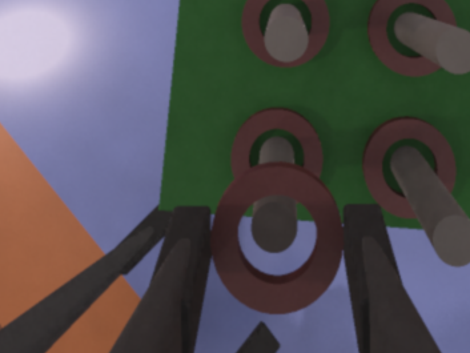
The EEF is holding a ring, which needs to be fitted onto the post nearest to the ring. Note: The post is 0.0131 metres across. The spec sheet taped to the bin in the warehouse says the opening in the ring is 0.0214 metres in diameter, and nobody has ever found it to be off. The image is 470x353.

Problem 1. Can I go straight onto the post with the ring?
Yes. It's lined up and straight, so push it straight on.

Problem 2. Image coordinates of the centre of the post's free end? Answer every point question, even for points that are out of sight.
(274, 227)

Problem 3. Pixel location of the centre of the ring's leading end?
(277, 231)

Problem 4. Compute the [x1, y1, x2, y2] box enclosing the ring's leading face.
[212, 161, 341, 304]

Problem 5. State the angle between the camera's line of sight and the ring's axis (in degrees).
24

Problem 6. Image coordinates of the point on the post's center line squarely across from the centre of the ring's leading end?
(274, 235)

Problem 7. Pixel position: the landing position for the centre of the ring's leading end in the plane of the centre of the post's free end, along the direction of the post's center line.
(277, 222)

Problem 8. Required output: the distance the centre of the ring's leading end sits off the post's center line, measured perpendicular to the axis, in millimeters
1.5
